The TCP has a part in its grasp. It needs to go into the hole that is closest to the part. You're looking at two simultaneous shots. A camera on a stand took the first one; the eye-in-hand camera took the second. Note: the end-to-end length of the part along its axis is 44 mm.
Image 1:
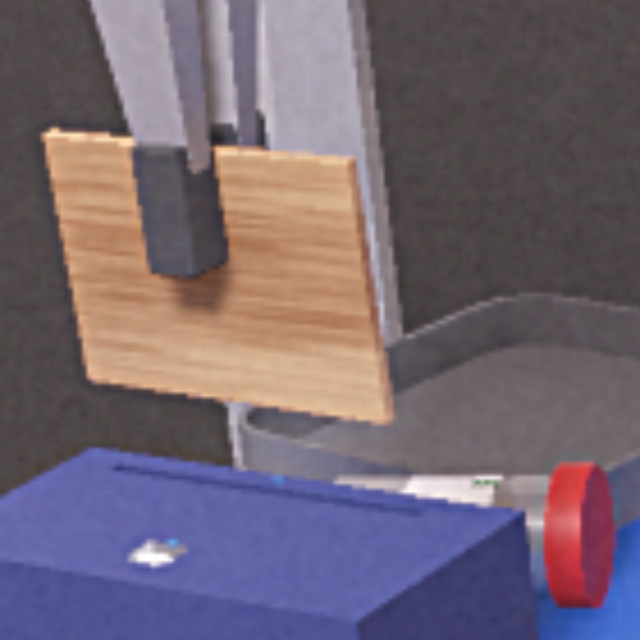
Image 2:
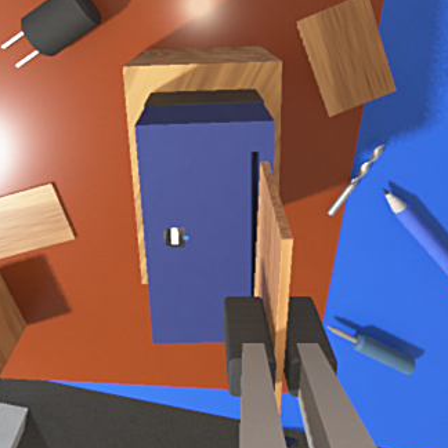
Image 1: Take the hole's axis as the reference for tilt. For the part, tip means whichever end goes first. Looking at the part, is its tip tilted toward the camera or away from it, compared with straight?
away
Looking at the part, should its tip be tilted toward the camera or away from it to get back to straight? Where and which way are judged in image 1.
toward
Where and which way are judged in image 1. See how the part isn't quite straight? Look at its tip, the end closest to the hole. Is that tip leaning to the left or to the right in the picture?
Right
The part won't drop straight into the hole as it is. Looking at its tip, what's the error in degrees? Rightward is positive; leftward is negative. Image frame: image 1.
+2°
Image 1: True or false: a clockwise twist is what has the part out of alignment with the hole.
True
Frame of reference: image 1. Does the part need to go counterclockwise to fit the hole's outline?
Yes
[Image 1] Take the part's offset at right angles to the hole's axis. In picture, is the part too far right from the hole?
No
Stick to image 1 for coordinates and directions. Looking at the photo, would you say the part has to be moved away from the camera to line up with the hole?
No
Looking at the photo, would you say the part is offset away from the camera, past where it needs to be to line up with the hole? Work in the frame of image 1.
Yes
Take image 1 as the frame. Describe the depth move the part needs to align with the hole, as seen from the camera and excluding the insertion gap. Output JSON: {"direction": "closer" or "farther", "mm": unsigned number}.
{"direction": "closer", "mm": 1.5}
